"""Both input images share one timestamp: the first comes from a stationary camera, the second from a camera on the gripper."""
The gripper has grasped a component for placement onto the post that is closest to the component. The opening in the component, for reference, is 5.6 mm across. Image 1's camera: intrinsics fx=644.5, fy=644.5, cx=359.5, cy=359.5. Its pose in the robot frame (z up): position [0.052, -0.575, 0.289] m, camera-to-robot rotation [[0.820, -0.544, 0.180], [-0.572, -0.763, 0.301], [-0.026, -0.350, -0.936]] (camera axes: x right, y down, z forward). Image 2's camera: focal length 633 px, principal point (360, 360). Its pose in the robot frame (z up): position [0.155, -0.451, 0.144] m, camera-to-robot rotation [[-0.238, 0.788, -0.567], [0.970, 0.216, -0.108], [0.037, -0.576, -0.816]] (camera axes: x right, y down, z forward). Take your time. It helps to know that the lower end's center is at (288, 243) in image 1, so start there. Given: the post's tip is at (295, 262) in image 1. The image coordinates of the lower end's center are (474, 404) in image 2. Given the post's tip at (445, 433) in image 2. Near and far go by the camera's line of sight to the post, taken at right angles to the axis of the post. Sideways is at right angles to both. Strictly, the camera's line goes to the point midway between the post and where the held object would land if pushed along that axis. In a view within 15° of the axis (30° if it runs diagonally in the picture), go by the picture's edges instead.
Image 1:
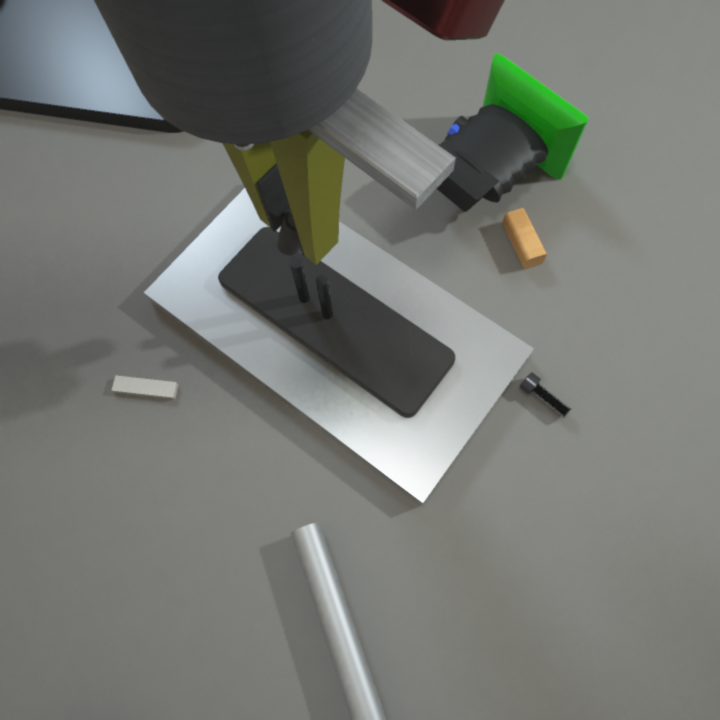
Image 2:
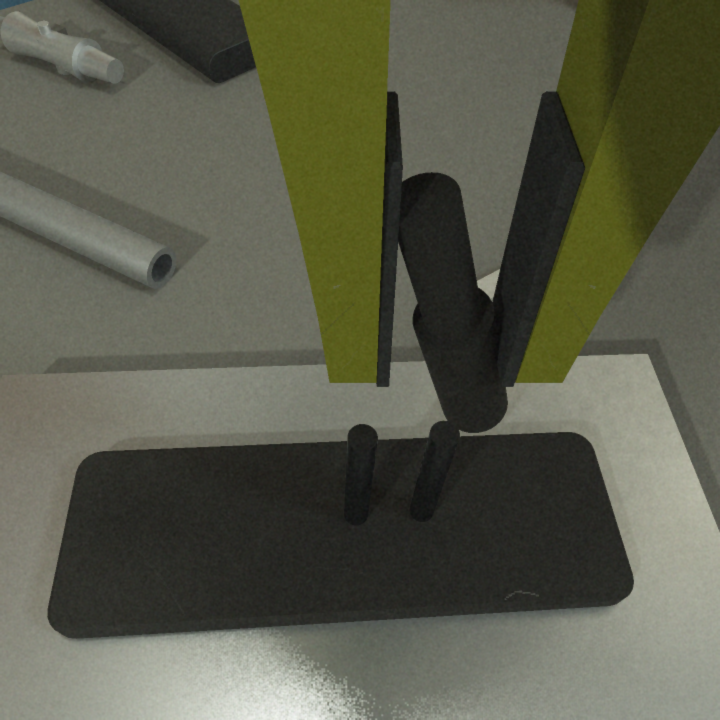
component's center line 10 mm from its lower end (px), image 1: (291, 234)
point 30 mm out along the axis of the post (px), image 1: (286, 223)
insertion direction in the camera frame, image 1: [0.03, 0.35, 0.94]
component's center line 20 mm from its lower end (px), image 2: (457, 335)
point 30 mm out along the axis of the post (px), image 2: (478, 323)
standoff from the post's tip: 11.0 mm
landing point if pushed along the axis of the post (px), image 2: (462, 437)
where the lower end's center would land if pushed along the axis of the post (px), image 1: (291, 257)
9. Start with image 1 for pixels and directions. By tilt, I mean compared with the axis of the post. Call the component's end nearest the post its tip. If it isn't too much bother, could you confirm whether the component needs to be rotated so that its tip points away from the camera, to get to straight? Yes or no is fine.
No
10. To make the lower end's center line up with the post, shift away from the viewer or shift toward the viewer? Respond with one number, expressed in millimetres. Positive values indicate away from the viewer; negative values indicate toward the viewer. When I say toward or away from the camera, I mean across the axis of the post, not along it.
-2.8
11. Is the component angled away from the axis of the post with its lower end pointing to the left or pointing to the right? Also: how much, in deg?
left, 13°
